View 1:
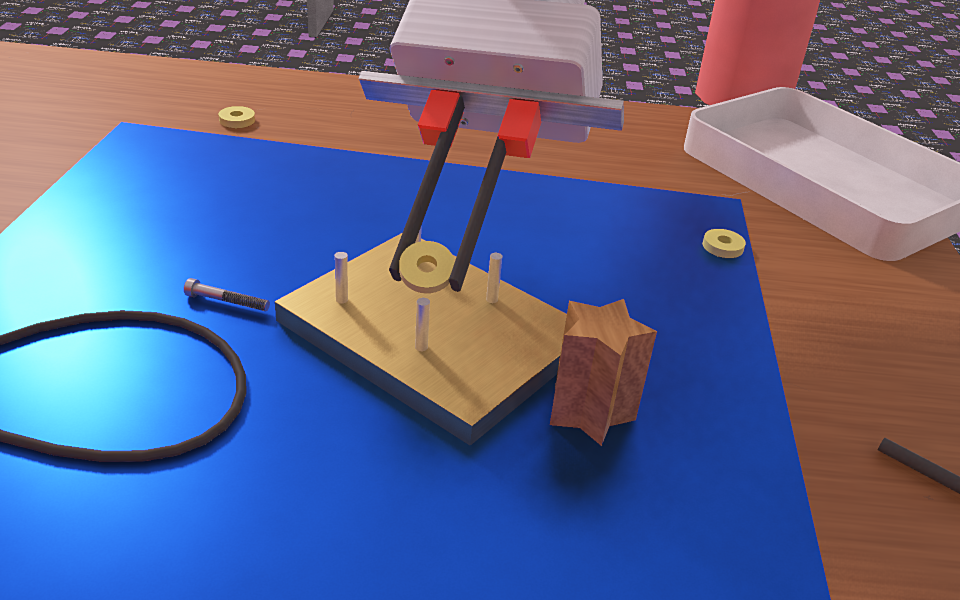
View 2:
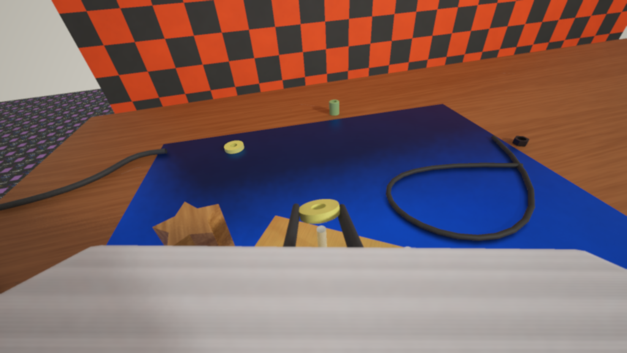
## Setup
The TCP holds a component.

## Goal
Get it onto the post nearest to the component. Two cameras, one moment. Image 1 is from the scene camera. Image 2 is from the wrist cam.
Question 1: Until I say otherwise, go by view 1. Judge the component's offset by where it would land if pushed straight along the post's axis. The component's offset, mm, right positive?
0.9 mm

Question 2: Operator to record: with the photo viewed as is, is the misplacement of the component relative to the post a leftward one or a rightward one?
Rightward

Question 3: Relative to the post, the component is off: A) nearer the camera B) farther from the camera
B

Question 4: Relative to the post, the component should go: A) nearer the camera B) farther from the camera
A

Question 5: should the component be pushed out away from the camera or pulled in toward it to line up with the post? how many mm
pulled in toward the camera, 2.4 mm

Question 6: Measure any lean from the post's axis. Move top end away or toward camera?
away

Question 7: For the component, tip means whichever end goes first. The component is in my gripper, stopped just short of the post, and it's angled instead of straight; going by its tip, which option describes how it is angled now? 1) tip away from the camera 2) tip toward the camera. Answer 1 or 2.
1
